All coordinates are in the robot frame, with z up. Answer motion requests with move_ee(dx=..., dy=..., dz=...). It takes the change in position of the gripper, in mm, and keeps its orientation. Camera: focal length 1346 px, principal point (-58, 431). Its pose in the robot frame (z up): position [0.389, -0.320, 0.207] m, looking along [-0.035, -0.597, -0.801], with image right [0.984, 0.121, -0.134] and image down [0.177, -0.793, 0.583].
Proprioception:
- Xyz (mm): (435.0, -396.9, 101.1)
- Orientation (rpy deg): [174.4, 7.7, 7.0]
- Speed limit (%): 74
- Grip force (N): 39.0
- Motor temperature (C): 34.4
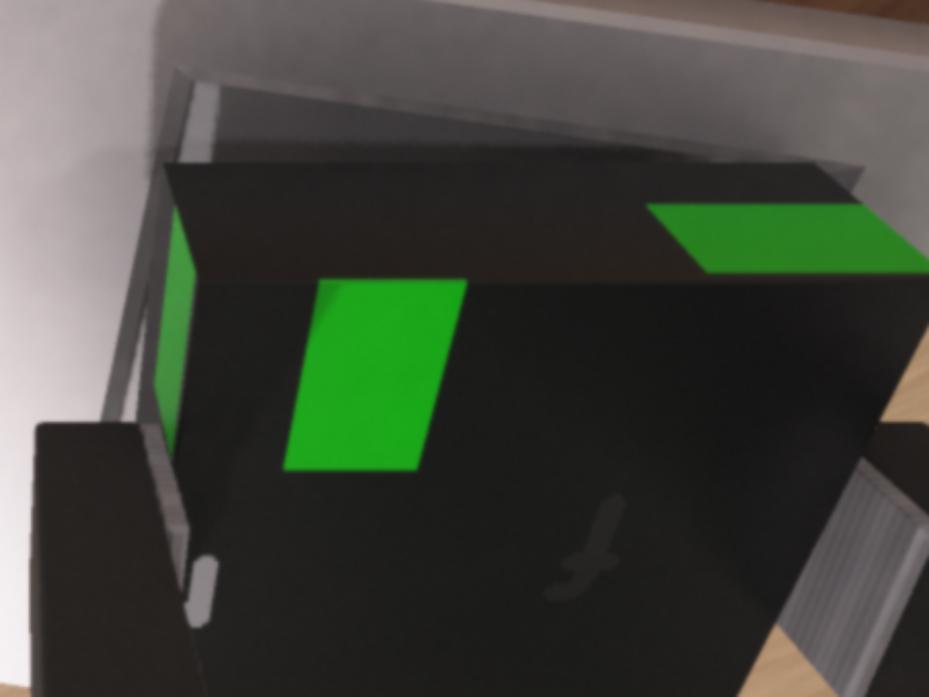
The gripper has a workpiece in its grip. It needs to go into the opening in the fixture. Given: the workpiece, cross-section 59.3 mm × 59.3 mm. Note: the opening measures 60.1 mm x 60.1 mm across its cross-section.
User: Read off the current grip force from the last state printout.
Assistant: 39.0 N

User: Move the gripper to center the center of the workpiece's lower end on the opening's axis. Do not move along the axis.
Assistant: move_ee(dx=0.0, dy=0.0, dz=0.0)
